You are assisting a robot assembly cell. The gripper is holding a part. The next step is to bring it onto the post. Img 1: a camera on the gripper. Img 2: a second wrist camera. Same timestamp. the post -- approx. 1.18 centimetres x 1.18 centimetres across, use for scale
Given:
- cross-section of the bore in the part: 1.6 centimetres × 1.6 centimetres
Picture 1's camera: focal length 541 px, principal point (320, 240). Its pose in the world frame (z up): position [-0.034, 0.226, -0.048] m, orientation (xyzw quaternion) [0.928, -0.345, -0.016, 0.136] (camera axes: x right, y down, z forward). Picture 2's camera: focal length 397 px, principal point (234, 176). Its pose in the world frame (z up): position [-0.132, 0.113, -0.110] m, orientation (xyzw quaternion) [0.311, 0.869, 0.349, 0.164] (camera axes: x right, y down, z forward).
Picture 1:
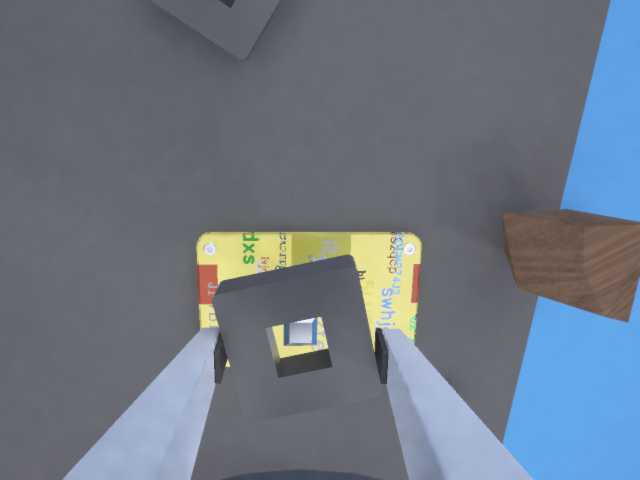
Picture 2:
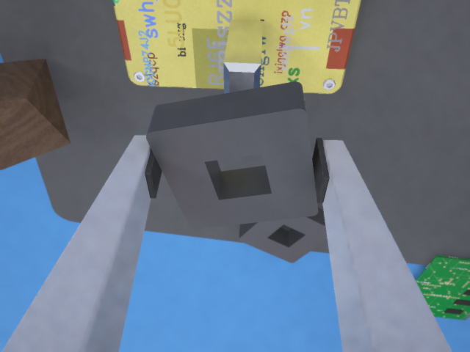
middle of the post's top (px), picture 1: (300, 332)
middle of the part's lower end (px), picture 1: (299, 329)
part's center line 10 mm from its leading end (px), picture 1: (299, 344)
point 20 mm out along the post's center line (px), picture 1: (302, 360)
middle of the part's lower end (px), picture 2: (240, 149)
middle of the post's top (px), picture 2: (241, 82)
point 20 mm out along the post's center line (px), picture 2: (237, 120)
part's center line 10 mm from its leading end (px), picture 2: (239, 172)
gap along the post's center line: 20 mm
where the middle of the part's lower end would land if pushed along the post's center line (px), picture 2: (243, 109)
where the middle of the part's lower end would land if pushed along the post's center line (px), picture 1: (298, 304)
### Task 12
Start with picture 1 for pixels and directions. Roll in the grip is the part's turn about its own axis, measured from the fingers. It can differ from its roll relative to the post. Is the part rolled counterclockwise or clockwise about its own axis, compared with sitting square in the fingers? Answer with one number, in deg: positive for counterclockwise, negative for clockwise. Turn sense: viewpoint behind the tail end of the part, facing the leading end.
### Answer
+13
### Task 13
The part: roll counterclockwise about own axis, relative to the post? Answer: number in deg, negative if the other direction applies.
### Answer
+13
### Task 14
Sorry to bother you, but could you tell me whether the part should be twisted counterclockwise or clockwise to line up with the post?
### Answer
Clockwise
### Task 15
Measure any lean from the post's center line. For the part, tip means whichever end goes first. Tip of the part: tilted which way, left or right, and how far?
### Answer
2° to the right
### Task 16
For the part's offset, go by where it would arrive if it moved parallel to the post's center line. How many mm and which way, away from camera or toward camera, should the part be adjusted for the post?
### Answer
11 mm away from the camera.
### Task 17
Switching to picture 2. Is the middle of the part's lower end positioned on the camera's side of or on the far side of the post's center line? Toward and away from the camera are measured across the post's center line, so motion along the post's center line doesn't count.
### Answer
far side
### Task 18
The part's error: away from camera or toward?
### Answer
Away from the camera.
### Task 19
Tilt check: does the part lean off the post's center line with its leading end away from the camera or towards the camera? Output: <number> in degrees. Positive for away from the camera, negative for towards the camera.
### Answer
0
